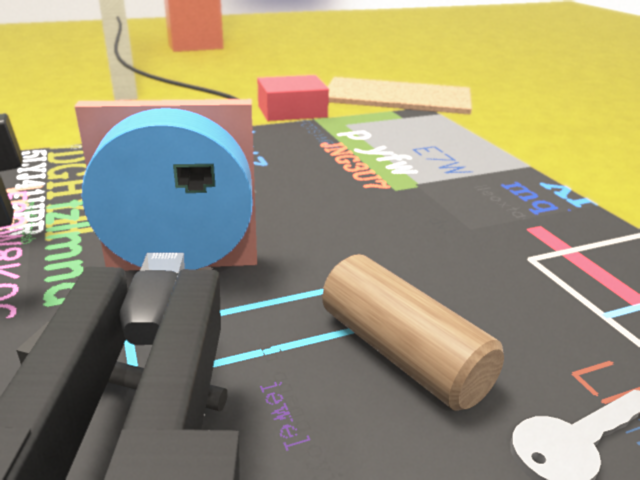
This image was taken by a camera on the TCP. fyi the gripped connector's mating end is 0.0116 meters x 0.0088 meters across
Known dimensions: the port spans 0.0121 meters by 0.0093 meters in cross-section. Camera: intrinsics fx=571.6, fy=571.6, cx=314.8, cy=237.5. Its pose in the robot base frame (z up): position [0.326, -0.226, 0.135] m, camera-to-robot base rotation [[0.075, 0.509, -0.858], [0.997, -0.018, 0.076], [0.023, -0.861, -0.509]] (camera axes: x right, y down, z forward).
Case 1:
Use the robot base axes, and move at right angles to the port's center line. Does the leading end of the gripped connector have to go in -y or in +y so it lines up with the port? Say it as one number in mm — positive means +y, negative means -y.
8.8
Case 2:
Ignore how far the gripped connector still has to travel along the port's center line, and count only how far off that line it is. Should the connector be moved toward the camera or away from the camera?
toward the camera
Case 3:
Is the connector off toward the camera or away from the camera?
away from the camera
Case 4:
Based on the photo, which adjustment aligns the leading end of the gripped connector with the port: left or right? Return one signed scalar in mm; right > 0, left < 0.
4.1
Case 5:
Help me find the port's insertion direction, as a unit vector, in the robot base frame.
[-1.00, -0.04, 0.00]
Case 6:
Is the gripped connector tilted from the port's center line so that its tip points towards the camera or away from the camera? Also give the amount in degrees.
3 degrees away
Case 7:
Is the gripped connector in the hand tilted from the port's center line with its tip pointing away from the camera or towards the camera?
away
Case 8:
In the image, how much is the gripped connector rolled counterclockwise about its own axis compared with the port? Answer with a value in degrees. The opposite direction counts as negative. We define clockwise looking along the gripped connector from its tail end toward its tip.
-2
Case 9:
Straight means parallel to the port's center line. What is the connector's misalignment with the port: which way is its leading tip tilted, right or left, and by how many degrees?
Right, 3 degrees
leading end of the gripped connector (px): (166, 261)
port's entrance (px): (194, 175)
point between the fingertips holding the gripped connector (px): (155, 299)
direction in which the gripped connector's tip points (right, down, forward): [-0.07, -0.46, 0.89]
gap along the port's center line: 27.2 mm
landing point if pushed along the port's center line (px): (174, 221)
